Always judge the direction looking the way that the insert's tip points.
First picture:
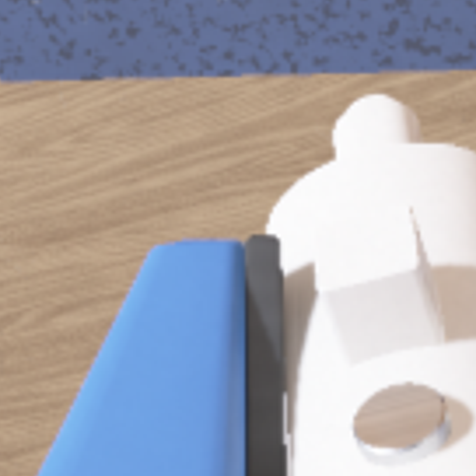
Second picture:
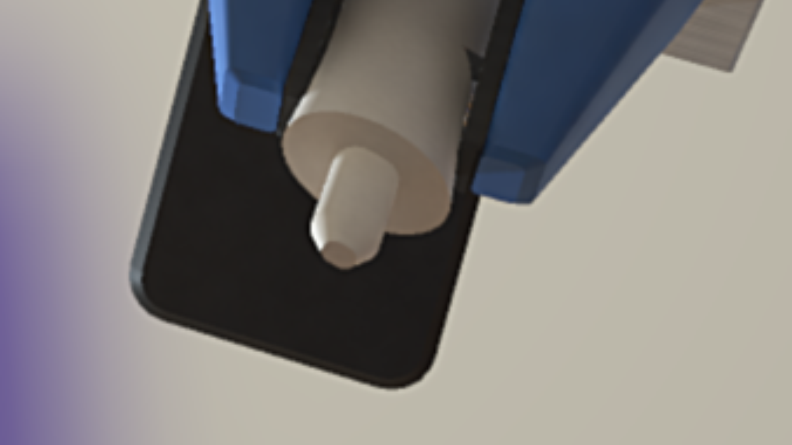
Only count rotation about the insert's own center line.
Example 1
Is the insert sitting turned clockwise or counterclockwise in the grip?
counterclockwise
